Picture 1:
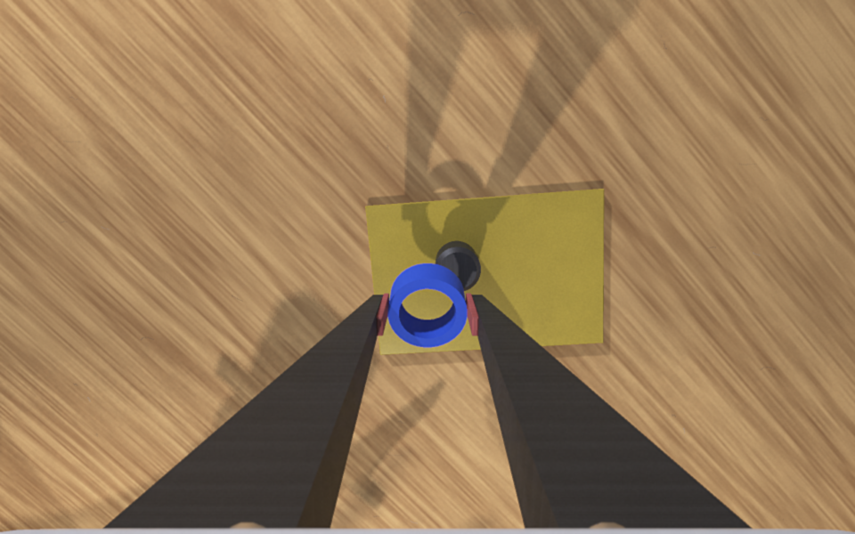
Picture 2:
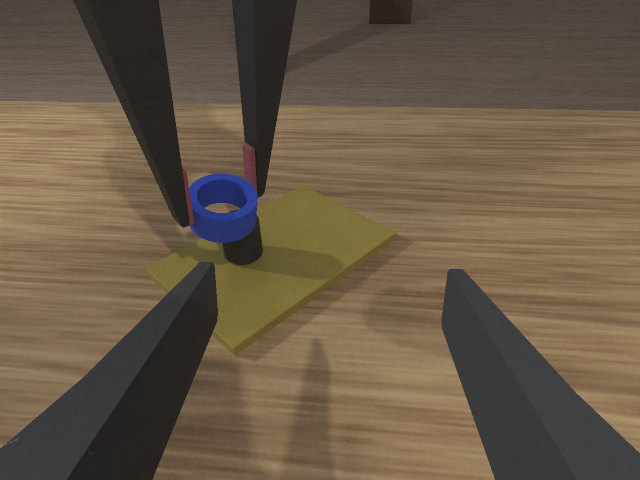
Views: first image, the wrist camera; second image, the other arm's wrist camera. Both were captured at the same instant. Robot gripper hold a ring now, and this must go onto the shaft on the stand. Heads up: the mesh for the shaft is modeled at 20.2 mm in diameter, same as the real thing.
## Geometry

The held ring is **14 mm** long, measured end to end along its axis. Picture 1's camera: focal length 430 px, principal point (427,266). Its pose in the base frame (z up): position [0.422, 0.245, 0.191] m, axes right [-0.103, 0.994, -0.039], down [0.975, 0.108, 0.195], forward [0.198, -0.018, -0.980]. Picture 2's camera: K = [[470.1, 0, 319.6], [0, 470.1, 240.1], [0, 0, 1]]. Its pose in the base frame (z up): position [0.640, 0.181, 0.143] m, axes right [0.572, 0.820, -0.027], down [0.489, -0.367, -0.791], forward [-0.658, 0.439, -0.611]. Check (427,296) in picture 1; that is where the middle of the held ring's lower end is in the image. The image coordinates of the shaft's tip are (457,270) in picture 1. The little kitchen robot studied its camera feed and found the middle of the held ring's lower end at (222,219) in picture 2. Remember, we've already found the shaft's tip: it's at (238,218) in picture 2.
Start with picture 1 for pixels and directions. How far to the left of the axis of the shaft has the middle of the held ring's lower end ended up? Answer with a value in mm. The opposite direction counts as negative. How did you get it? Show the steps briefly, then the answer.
Leading end at (427,296), shaft at (457,270)
Gap along the axis ≈ 10.3 mm
Pushed straight on, it lands at (428,290)
Its miss has a component of 29.4 px left
Scale that way ≈ 2.32 px/mm
Offset = 29.4 / 2.32 = 12.7 mm
So: 12.7
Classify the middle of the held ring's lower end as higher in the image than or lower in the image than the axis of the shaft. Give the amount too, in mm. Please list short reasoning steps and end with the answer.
Leading end at (427,296), shaft at (457,270)
Gap along the axis ≈ 10.3 mm
Pushed straight on, it lands at (428,290)
Its miss has a component of 20.0 px toward the bottom of the picture
Scale that way ≈ 2.25 px/mm
Offset = 20.0 / 2.25 = 8.9 mm
So: Lower, 8.9 mm
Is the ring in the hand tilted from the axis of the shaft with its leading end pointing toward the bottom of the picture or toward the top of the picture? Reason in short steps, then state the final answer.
Leading end at (427,296)
10 mm back along its center line: (427,308)
If it were straight, that would be at (426,303)
The difference has a component of 5.7 px toward the bottom of the picture
At about 2.47 px/mm, that's 5.7 / 2.47 = 2.3 mm
Its back end leans asin(2.3 / 10) = 13° that way, so its leading end points toward the top of the picture
So: Up
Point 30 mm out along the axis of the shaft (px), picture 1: (460,287)
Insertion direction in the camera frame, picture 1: [0.04, -0.19, 0.98]
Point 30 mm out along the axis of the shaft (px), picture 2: (229,164)
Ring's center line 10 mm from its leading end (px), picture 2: (222,202)
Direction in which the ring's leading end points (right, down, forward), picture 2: [-0.15, 0.68, 0.71]
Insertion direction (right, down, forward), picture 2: [0.03, 0.79, 0.61]
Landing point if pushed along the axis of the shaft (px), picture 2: (225,237)
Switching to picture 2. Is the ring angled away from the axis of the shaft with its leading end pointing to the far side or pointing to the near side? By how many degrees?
Far side, 11°
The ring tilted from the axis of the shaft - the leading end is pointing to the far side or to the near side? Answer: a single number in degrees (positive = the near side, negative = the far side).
-11
